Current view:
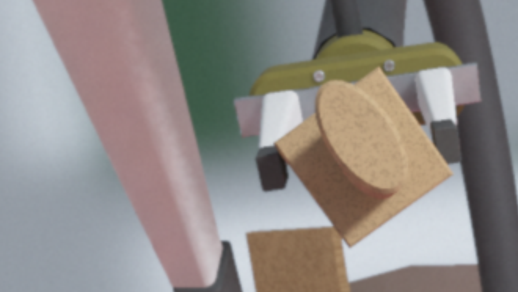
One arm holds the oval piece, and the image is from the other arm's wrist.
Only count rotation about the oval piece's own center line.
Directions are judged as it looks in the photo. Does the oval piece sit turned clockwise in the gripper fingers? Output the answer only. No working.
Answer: No
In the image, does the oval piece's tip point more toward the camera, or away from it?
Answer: Toward
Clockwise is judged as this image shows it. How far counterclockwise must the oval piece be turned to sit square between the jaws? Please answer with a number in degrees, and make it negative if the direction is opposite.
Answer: -27
